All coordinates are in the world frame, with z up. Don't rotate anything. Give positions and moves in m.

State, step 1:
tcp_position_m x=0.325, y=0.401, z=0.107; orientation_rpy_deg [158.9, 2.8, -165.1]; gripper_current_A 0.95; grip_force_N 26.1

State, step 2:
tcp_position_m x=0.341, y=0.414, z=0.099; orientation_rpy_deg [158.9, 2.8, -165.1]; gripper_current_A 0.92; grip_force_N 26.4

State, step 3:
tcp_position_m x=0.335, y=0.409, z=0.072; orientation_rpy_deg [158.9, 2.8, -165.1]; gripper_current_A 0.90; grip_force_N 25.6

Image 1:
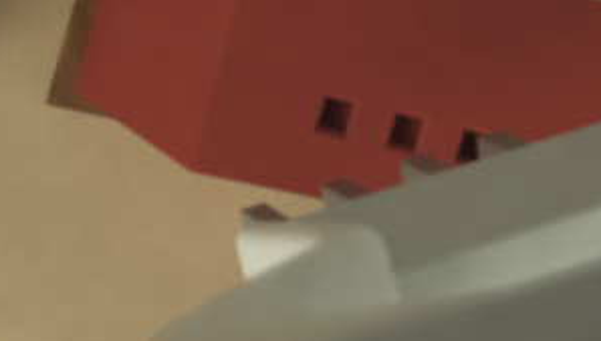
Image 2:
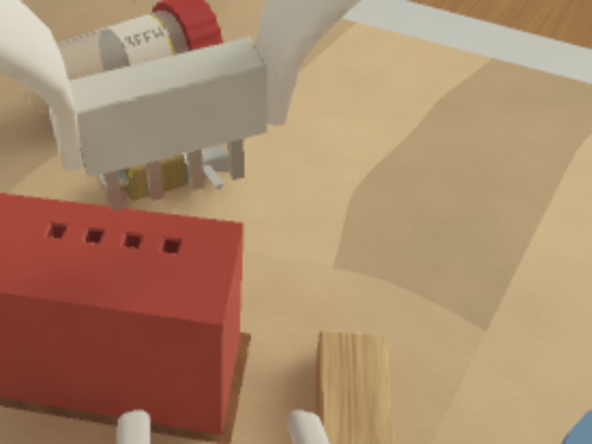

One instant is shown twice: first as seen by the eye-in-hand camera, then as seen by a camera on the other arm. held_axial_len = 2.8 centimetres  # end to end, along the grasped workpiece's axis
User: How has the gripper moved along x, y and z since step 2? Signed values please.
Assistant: x=-0.006, y=-0.005, z=-0.027
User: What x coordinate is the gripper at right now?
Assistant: 0.335 m
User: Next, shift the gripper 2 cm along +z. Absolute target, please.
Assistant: x=0.335, y=0.409, z=0.092
